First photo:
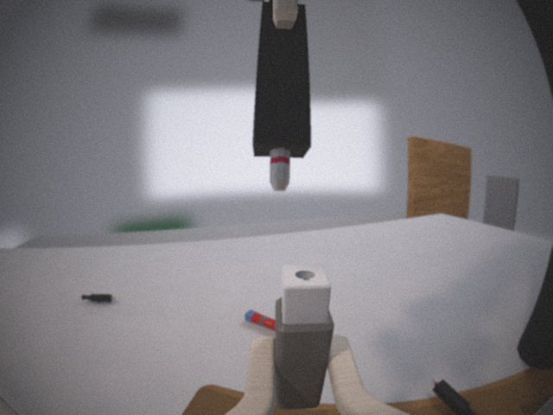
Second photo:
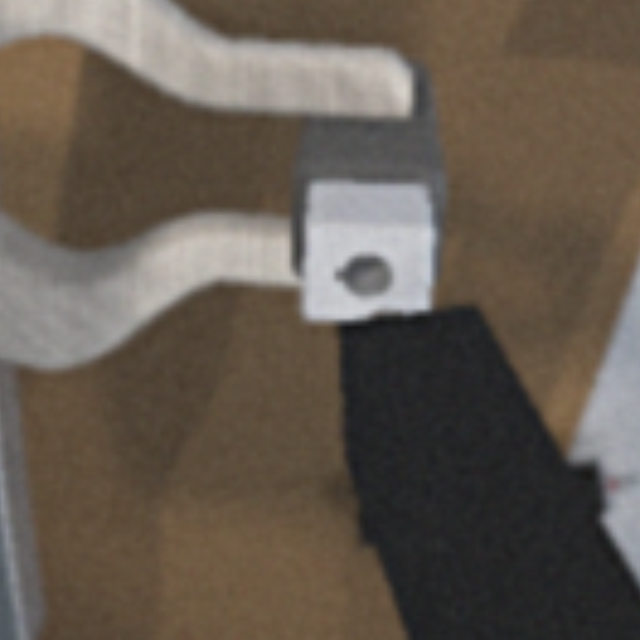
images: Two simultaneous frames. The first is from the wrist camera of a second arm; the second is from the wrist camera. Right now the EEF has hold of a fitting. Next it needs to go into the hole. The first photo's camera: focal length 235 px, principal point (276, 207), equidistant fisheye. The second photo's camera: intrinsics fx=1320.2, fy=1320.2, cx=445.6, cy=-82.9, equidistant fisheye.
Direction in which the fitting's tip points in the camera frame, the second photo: [-0.26, -0.23, 0.94]
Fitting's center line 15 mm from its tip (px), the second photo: (438, 449)
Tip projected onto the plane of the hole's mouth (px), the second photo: (381, 219)
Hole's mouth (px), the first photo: (305, 274)
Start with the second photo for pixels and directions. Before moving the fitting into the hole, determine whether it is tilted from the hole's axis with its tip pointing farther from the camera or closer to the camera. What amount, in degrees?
2 degrees closer
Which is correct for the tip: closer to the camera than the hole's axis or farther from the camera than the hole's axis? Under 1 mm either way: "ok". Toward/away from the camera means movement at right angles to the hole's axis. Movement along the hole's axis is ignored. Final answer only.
Closer
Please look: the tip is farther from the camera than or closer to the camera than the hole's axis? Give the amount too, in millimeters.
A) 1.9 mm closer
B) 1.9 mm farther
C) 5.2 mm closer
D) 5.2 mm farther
C
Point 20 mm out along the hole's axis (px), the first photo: (307, 173)
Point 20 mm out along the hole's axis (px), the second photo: (367, 411)
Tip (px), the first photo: (279, 190)
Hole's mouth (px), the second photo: (367, 276)
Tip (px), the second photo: (383, 322)
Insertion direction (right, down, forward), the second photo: [-0.05, -0.21, 0.98]
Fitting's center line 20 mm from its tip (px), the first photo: (281, 95)
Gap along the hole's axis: 16.7 mm
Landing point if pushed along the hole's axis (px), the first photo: (279, 273)
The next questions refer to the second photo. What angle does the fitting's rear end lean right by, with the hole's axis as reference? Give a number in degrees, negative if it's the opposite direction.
12
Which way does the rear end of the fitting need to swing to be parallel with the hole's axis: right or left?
Left
